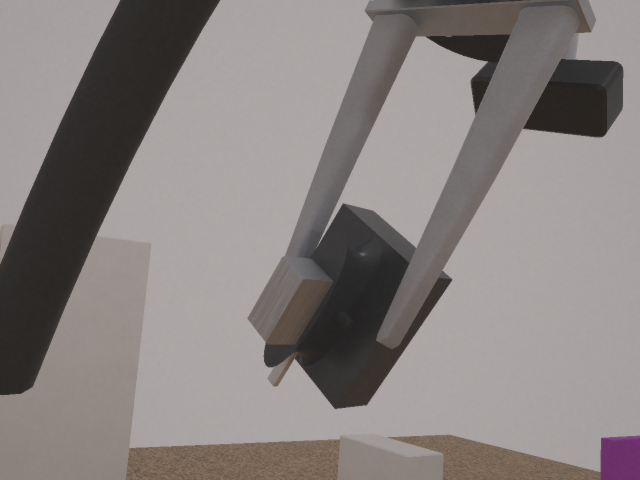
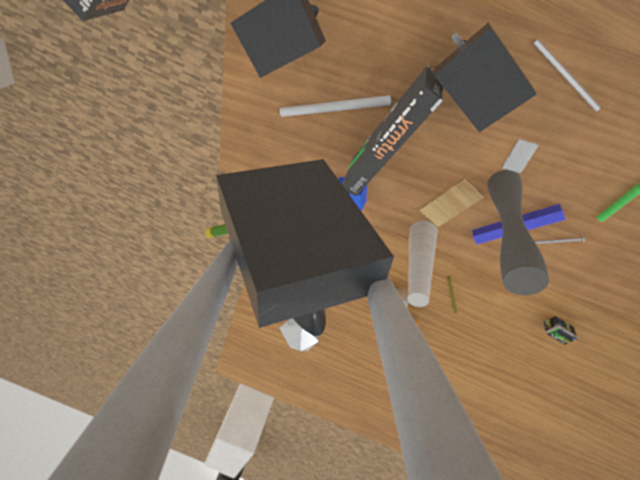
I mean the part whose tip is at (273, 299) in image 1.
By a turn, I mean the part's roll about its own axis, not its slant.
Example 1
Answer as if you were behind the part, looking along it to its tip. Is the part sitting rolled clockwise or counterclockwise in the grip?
Counterclockwise

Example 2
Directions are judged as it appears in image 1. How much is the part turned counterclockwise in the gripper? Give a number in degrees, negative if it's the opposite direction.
-23

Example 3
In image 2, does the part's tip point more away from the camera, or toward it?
Away
